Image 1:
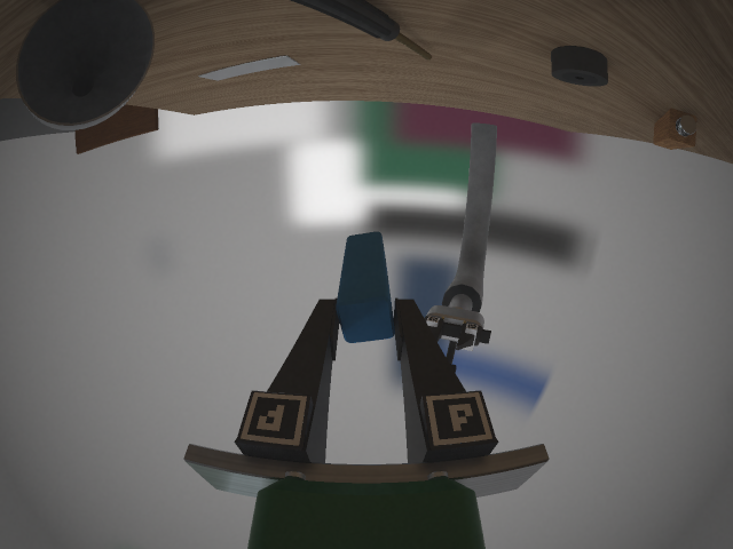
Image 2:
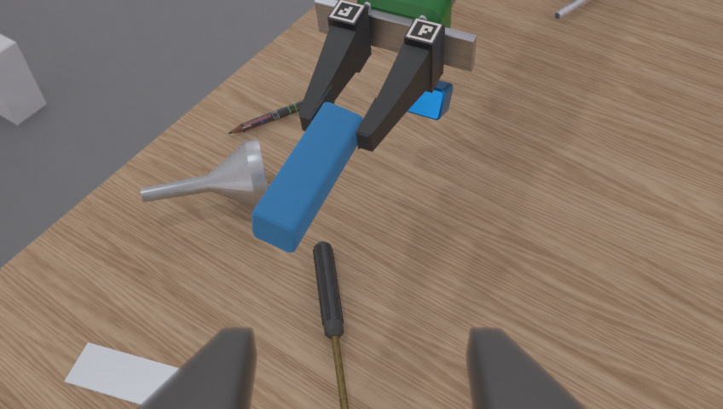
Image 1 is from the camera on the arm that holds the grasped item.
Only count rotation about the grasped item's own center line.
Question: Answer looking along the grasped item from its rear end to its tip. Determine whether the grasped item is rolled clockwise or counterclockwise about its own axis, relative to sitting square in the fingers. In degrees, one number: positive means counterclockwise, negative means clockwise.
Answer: +9

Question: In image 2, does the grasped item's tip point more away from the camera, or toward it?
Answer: Toward
